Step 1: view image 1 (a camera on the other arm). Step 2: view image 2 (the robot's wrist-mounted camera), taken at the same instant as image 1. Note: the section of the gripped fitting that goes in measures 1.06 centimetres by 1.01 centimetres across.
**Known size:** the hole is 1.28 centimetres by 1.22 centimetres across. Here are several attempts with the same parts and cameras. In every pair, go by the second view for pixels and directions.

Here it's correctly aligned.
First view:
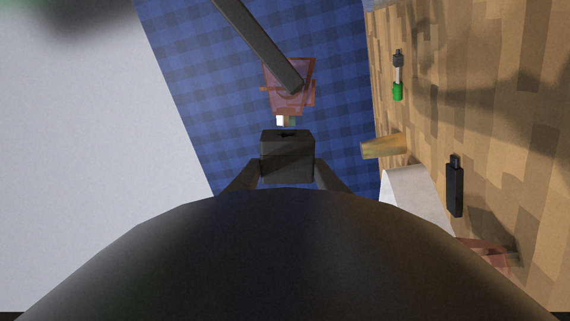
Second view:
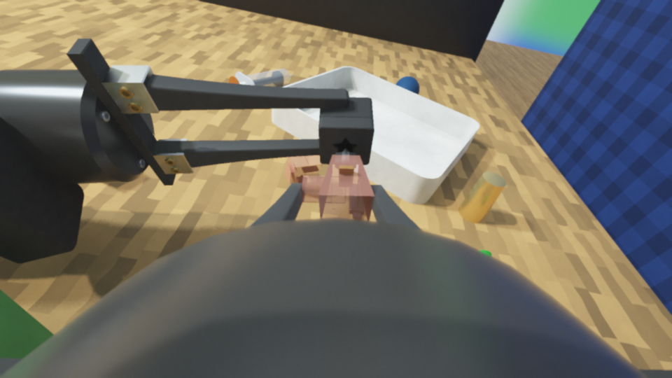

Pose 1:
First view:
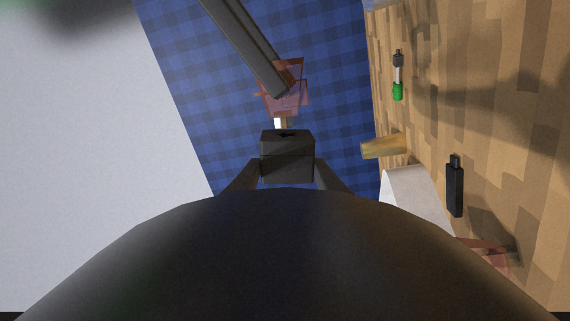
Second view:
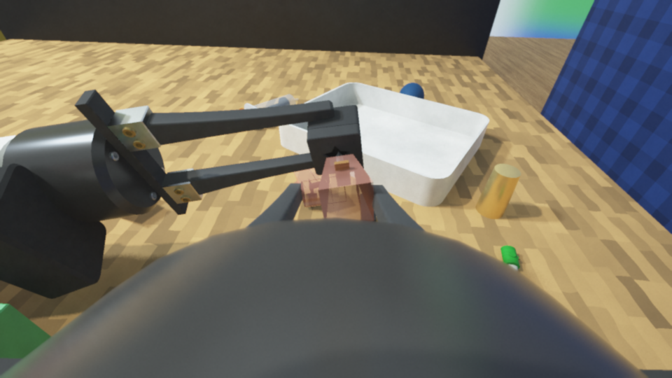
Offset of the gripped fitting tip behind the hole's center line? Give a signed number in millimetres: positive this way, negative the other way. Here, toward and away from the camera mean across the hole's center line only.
-1

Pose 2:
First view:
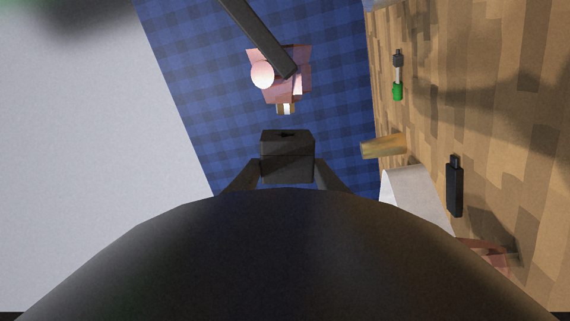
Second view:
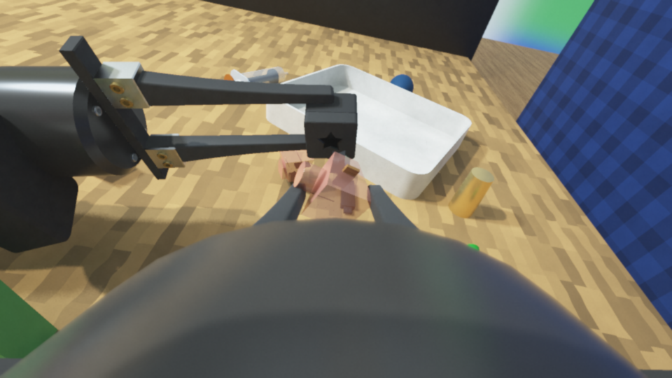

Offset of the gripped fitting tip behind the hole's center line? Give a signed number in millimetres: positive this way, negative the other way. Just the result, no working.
-1

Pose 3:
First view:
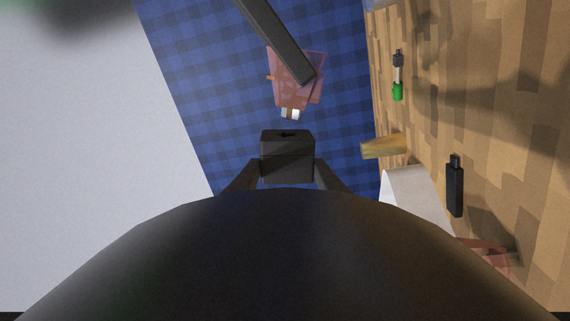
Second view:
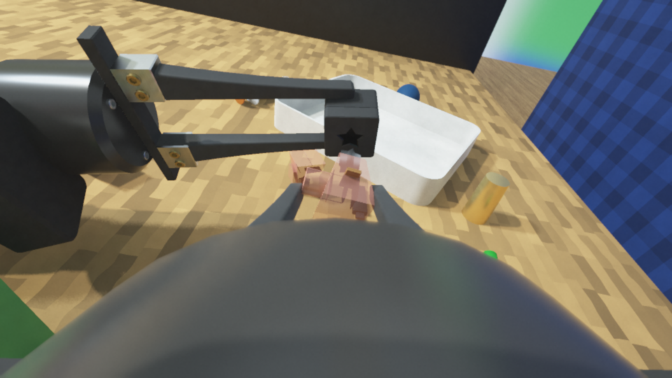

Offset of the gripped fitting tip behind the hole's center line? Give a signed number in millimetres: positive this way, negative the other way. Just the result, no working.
2
